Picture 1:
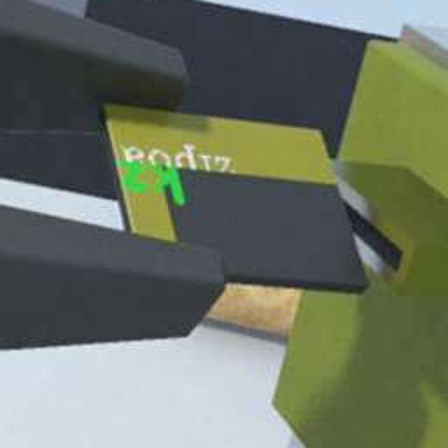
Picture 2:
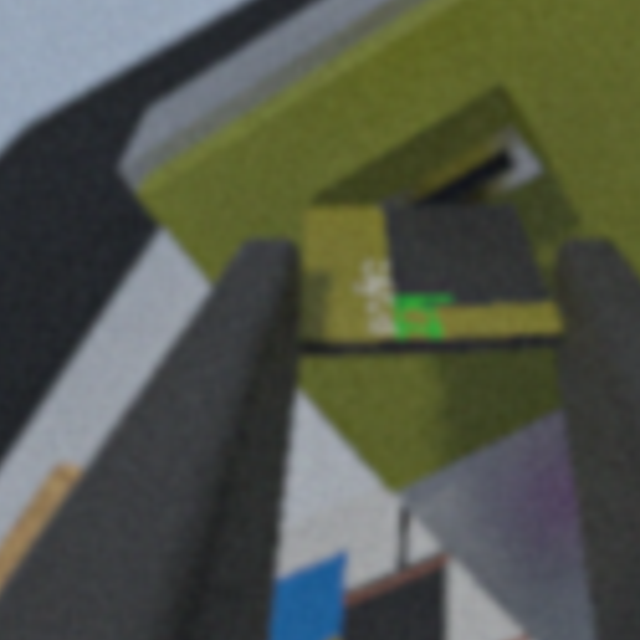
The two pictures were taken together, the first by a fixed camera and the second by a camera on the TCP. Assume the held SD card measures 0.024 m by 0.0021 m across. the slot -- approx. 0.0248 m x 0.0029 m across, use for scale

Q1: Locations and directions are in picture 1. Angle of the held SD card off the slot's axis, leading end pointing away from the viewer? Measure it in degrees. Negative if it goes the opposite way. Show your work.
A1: If it were straight, the held SD card would be seen about 62° from end-on
It's seen about 56° from end-on
Its rear end leans 62 - 56 = 6° toward the viewer, so its leading end points away from the viewer
Final answer: 6

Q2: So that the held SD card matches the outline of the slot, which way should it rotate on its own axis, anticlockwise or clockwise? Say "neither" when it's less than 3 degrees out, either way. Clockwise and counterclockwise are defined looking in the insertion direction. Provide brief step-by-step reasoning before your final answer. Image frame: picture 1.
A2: Across its leading end, its midline runs from [316, 135] to [366, 290]
Matched to the slot, that would run from [295, 175] to [391, 249]
So it's rolled about 33° clockwise
Final answer: Anticlockwise

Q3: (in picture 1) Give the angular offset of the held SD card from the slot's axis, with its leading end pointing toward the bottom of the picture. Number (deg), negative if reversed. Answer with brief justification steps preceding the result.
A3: Leading end at [341, 210]
30 mm back along its center line: [133, 188]
If it were straight, that would be at [122, 189]
The difference has a component of 1.8 px toward the top of the picture
At about 8.13 px/mm, that's 1.8 / 8.13 = 0.2 mm
Its rear end leans asin(0.2 / 30) = 0° that way
Final answer: 0

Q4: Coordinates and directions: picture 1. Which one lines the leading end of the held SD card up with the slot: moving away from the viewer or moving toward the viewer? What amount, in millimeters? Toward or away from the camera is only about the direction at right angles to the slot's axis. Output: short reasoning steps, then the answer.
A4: Picture 1: leading end at [341, 210], slot at [356, 222]
Picture 2: leading end at [410, 214], slot at [421, 210]
Let g be the gap along the axis, d the offset away from picture 1's camera, and s the offset downward in picture 1
s ≈ -1.4 mm
In picture 1 it looks 2.0 mm out along the axis: 0.88 g + 0.48 d = 2.0
In picture 2 it looks -1.3 mm across the axis (right is positive): -0.62 d + 0.78 s = -1.3
Solving: g = 2.1 mm, d = 0.3 mm
Final answer: 0.3 mm toward
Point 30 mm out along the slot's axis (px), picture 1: [138, 202]
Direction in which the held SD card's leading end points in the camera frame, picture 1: [0.93, 0.10, 0.35]
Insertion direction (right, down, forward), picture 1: [0.96, 0.10, 0.25]
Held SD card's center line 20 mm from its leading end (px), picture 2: [423, 289]
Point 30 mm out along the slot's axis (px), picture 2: [427, 351]
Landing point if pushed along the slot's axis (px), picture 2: [410, 206]
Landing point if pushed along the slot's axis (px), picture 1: [355, 211]

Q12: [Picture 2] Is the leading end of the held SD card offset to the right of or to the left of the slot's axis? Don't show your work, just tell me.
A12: Left

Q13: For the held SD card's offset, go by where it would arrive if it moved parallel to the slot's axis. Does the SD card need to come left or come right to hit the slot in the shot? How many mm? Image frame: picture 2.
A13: Right, 1.3 mm
